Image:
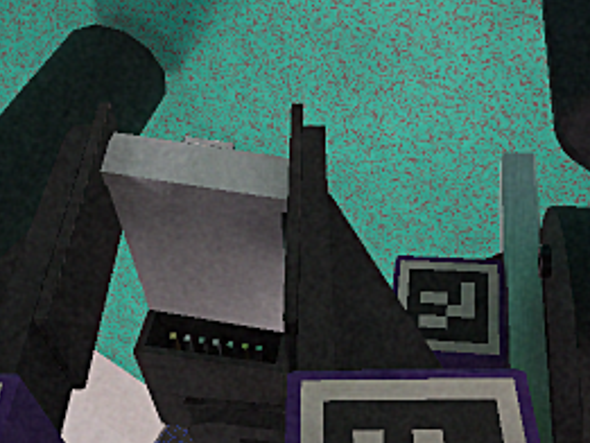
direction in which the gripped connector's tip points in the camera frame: [-0.03, 0.69, 0.73]
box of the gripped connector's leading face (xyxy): [149, 278, 296, 334]
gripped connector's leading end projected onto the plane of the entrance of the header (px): (231, 349)
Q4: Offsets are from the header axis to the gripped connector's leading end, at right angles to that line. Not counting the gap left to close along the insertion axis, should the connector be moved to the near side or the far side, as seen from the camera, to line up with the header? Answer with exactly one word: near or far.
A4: far
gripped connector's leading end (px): (223, 305)
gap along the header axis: 11.2 mm
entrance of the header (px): (214, 336)
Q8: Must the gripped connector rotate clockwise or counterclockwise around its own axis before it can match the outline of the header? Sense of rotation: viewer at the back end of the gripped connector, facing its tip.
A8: counterclockwise
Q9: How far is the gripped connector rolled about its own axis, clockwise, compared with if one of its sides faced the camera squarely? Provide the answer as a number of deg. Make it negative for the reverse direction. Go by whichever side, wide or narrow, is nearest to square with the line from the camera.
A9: 25
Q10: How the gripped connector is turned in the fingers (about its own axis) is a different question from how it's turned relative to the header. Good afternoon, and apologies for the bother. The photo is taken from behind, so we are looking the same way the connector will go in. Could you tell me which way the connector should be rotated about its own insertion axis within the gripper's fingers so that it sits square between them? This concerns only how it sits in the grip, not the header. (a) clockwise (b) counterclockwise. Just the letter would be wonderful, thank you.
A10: b
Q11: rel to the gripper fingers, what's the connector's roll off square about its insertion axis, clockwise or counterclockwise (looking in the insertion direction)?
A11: clockwise
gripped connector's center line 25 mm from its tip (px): (198, 171)
